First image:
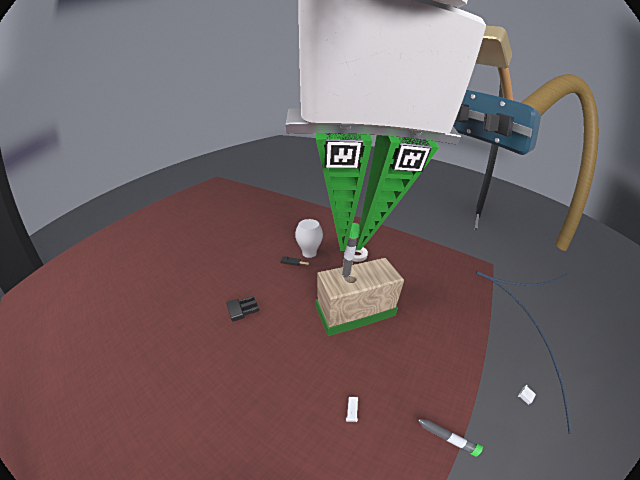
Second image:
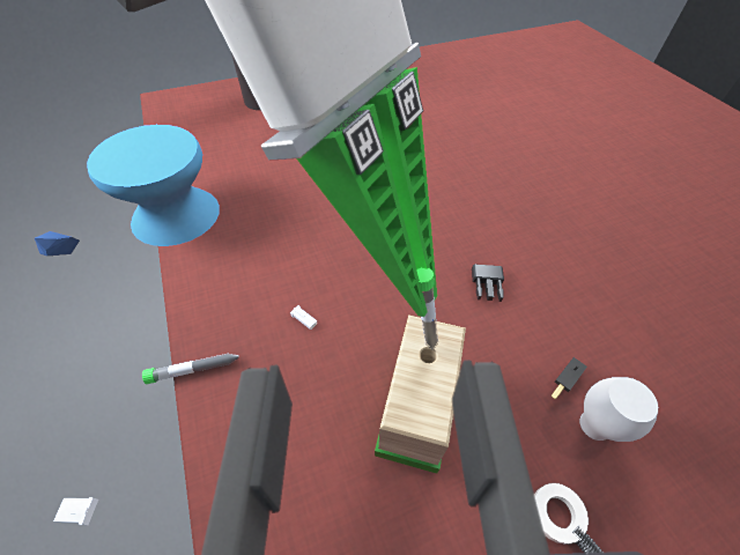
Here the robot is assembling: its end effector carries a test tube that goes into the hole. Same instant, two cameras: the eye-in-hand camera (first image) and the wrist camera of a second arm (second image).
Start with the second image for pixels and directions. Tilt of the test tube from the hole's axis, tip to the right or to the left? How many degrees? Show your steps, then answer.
Tip at (432, 348)
50 mm back along its center line: (426, 299)
If it were straight, that would be at (444, 306)
The difference has a component of 19.5 px to the left
At about 1.8 px/mm, that's 19.5 / 1.8 = 10.8 mm
Its upper end leans asin(10.8 / 50) = 12° that way, so its tip points to the right
=> Right, 12 degrees
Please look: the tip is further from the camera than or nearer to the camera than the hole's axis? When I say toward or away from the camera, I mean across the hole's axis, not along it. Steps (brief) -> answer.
The second image: tip at (432, 348), hole at (428, 355)
The first image: tip at (345, 278), hole at (350, 278)
Let g be the gap along the axis, d the offset away from the second image's camera, and s the offset to the right in the second image
s ≈ 1.4 mm
In the second image it looks 4.9 mm out along the axis: 0.47 g + 0.88 d - 0.01 s = 4.9
In the first image it looks -0.3 mm out along the axis: 0.74 g - 0.28 d + 0.61 s = -0.3
Solving: g = 0.5 mm, d = 5.3 mm
=> Further
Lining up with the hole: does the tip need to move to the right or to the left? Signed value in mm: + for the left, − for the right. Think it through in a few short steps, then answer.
Tip at (432, 348), hole at (428, 355)
Gap along the axis ≈ 0.4 mm
Pushed straight in, it lands at (432, 348)
Its miss has a component of 2.2 px to the right
Scale that way ≈ 1.55 px/mm
Offset = 2.2 / 1.55 = 1.4 mm
=> 1.4
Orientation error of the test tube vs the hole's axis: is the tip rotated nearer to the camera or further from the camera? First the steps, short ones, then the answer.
Tip at (432, 348)
50 mm back along its center line: (426, 299)
If it were straight, that would be at (444, 306)
The difference has a component of 3.2 px further from the camera
At about 1.45 px/mm, that's 3.2 / 1.45 = 2.2 mm
Its upper end leans asin(2.2 / 50) = 3° that way, so its tip points nearer to the camera
=> Nearer
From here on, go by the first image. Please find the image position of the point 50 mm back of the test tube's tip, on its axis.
(351, 244)
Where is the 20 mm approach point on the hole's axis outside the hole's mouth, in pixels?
(352, 263)
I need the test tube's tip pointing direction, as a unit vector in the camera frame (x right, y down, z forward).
[-0.02, 0.69, 0.72]
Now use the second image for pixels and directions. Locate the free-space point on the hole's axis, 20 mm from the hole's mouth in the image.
(432, 340)
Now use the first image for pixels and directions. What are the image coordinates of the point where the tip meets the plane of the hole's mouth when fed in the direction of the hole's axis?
(345, 278)
